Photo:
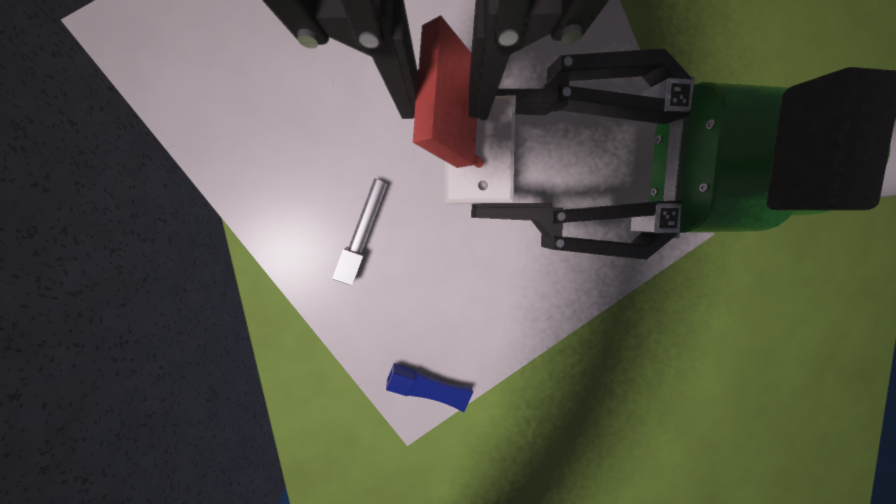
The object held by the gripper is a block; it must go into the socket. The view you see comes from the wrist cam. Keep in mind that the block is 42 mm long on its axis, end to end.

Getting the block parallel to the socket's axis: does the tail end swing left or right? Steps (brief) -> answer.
Leading end at [482, 129]
30 mm back along its center line: [445, 96]
If it were straight, that would be at [488, 106]
The difference has a component of 42.9 px left
At about 2.68 px/mm, that's 42.9 / 2.68 = 16.0 mm
Its tail end leans asin(16.0 / 30) = 32° that way, so its leading end points right
Answer: right

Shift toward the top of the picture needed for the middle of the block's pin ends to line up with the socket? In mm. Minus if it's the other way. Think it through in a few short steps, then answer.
Leading end at [482, 129], socket at [483, 150]
Gap along the axis ≈ 5.0 mm
Pushed straight in, it lands at [481, 132]
Its miss has a component of 18.9 px toward the top of the picture
Scale that way ≈ 2.15 px/mm
Offset = 18.9 / 2.15 = 8.8 mm
Answer: -8.8

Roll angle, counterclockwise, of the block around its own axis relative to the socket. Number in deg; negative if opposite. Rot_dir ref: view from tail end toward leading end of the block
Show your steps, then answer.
Across its leading end, its midline runs from [480, 168] to [485, 90]
Matched to the socket, that would run from [480, 168] to [484, 90]
So it's rolled about 1° clockwise
Answer: -1

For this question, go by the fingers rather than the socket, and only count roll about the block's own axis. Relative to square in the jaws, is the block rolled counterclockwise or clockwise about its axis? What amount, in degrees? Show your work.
Across its leading end, its midline runs from [480, 168] to [485, 90]
Square in the fingers, that would run from [483, 167] to [482, 91]
So it's rolled about 5° clockwise
Answer: clockwise, 5°

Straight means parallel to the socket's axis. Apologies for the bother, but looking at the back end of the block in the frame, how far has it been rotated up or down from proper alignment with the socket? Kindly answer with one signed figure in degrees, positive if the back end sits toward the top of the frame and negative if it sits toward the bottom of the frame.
+11°

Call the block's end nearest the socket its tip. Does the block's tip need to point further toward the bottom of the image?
No
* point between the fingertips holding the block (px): [444, 103]
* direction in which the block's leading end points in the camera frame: [0.57, 0.09, 0.82]
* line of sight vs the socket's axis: 12°
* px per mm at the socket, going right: 2.1
